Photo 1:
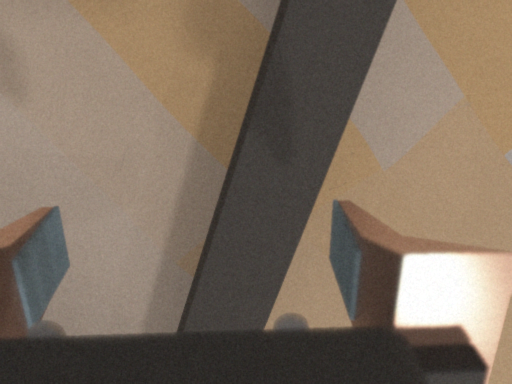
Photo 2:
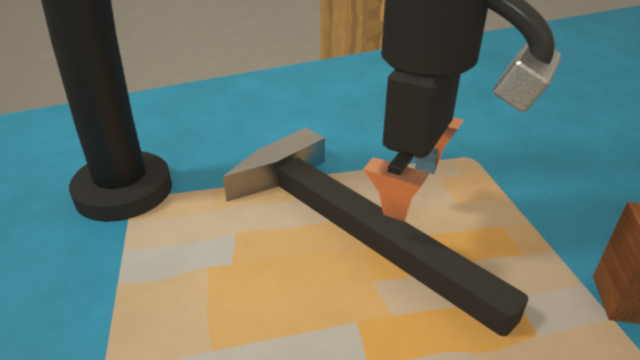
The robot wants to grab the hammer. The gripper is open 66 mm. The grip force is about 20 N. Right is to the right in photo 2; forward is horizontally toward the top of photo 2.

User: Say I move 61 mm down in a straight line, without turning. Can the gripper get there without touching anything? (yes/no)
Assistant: no
